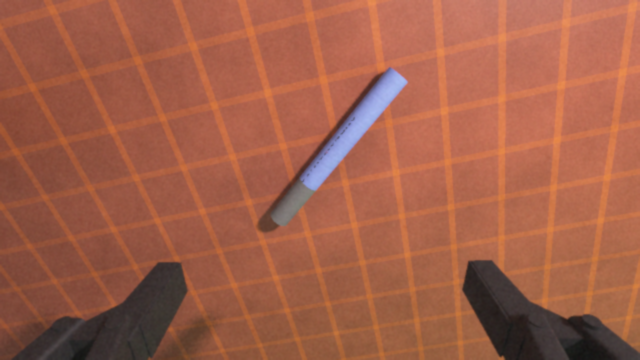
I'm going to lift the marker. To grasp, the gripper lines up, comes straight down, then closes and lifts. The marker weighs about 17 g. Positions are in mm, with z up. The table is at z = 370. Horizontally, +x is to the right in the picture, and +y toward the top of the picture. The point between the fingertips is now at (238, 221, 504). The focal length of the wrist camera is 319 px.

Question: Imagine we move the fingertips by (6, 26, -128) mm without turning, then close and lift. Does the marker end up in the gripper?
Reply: Yes.

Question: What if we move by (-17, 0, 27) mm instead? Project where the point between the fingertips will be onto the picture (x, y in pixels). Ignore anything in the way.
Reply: (268, 336)

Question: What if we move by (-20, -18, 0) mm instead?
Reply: (274, 311)

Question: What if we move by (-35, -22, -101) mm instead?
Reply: (272, 202)
